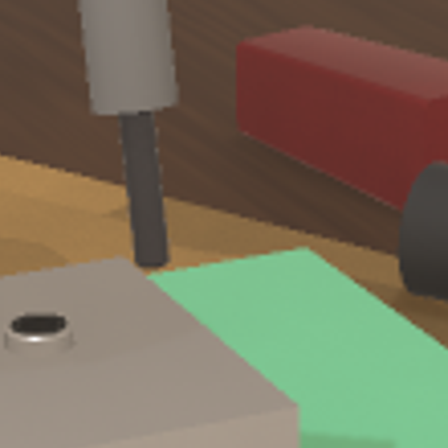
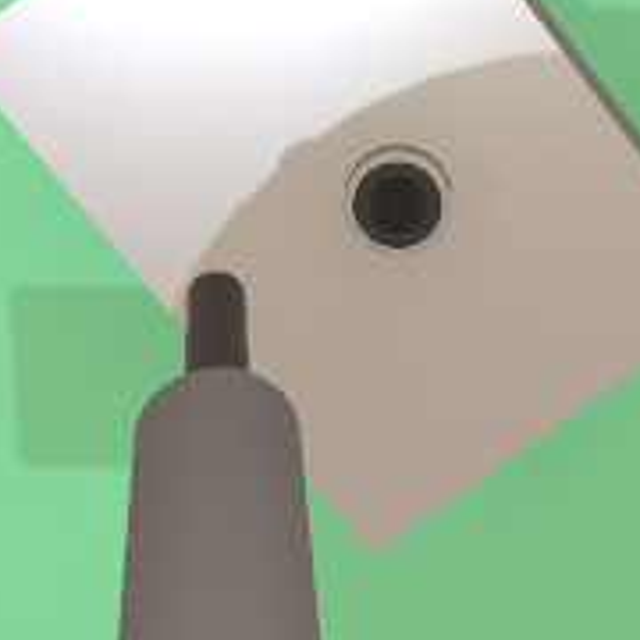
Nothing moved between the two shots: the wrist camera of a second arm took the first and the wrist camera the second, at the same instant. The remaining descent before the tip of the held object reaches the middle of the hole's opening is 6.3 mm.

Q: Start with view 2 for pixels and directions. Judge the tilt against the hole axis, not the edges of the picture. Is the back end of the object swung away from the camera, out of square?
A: Yes

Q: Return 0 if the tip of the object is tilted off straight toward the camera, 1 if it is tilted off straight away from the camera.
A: 0

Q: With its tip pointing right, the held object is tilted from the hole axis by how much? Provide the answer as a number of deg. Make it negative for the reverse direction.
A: -10

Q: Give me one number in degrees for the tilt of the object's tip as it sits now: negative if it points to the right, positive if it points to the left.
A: +10°

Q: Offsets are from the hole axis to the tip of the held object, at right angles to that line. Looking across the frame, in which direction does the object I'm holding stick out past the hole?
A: To the left.

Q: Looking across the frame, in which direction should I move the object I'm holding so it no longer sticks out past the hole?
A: To the right.

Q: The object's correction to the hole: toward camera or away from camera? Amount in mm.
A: Toward camera, 7.3 mm.

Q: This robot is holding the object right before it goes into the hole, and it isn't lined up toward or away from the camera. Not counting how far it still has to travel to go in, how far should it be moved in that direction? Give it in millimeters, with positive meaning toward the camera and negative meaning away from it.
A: +7.3 mm
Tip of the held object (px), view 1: [153, 266]
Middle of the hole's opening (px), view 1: [38, 324]
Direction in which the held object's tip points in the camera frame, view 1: [0.12, 0.98, 0.17]
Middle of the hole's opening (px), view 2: [397, 205]
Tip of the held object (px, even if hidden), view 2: [216, 293]
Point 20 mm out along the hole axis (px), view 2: [390, 300]
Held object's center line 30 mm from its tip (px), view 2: [218, 571]
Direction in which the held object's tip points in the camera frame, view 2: [-0.13, -0.35, 0.93]
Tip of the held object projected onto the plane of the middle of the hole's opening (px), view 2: [227, 263]
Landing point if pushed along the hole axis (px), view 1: [154, 318]

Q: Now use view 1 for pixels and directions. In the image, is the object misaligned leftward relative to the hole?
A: No

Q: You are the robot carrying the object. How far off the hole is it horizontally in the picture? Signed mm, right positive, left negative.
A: +13.1 mm
